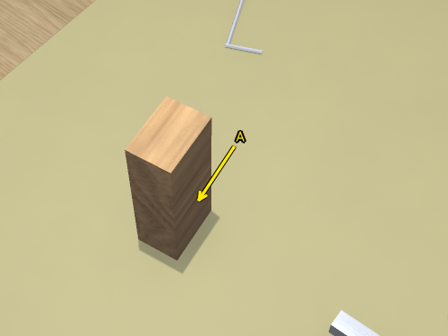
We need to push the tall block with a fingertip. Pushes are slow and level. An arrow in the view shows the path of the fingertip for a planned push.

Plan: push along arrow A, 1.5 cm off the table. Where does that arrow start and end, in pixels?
From (233, 147) to (199, 199)

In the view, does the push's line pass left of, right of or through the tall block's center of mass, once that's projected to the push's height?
Right of it

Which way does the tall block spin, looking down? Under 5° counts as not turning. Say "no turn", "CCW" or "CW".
CW
